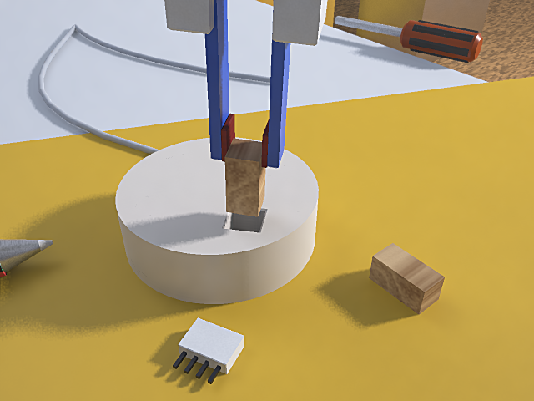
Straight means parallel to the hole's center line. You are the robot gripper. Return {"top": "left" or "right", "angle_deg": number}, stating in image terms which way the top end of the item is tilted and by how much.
{"top": "right", "angle_deg": 2}
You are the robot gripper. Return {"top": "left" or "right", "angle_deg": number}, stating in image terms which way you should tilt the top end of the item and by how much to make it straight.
{"top": "left", "angle_deg": 2}
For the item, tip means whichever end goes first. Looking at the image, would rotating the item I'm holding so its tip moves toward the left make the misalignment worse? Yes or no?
Yes
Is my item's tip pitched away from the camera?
Yes.
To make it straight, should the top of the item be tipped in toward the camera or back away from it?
It should be tipped 3 degrees back away from the camera.
